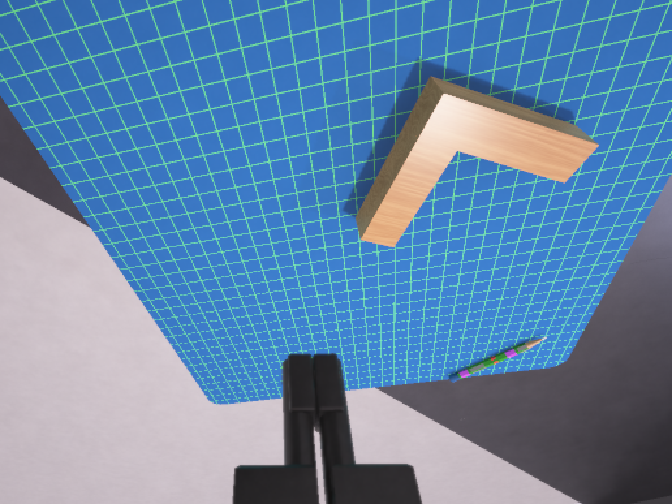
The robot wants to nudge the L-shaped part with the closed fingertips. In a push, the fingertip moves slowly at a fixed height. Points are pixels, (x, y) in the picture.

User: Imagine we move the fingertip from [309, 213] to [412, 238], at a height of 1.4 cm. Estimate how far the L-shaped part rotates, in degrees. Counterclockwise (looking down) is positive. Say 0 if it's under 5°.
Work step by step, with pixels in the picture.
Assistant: In the picture, it goes mostly right.
The center of mass is at [455, 157].
The push's line passes below the center of mass.
Pushing right, below the center of mass, turns it counterclockwise.
Answer: 31
